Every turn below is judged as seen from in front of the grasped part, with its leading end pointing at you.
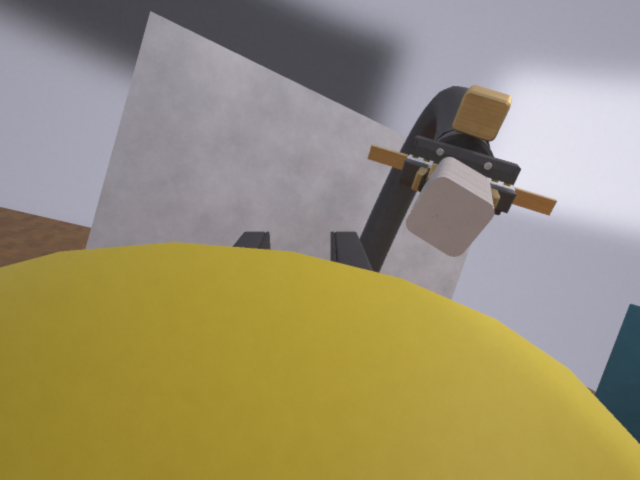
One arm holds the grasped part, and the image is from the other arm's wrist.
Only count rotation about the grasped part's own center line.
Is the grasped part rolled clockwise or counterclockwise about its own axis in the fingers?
clockwise

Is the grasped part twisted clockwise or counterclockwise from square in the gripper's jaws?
clockwise

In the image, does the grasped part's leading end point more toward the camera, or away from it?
toward
